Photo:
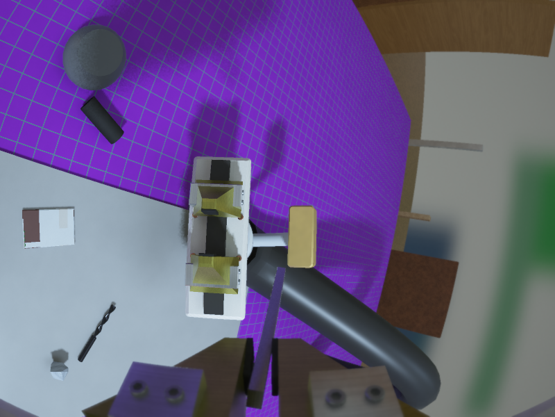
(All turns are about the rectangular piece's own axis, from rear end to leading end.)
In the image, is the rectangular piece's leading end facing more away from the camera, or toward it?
Away
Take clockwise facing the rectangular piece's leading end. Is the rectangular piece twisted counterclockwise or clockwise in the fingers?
Counterclockwise
